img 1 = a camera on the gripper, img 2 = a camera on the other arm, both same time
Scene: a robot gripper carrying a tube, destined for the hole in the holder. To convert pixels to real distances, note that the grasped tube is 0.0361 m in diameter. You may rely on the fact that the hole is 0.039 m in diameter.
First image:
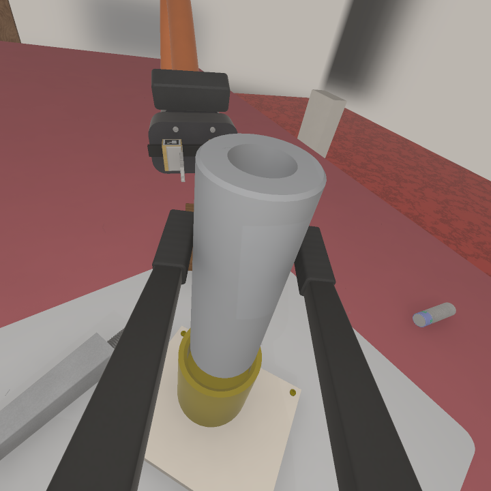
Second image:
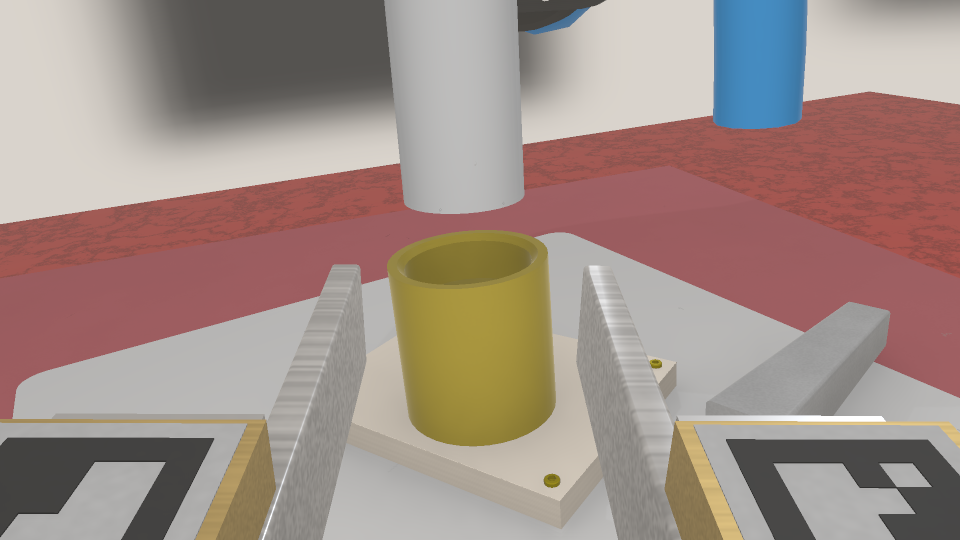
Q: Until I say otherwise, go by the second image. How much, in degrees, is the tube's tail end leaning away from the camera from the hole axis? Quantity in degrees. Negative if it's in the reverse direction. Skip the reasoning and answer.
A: +1

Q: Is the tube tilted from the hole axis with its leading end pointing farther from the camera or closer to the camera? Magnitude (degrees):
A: Closer, 1°

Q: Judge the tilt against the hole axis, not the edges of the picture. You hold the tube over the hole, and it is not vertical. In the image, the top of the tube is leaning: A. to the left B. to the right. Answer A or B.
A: B

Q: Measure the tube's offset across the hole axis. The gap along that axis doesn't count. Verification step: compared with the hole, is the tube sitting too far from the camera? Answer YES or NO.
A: YES
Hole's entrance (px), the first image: (221, 352)
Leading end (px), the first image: (224, 343)
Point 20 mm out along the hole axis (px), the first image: (225, 334)
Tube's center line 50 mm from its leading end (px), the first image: (236, 285)
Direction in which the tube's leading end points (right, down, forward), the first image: [-0.15, 0.72, 0.68]
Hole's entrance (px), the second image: (467, 256)
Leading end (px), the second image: (464, 197)
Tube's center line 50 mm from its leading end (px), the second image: (452, 20)
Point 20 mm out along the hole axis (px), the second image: (460, 193)
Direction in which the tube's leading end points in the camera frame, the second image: [0.06, 0.94, 0.35]
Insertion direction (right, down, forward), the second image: [0.09, 0.92, 0.37]
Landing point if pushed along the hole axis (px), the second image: (469, 252)
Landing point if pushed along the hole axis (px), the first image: (220, 358)
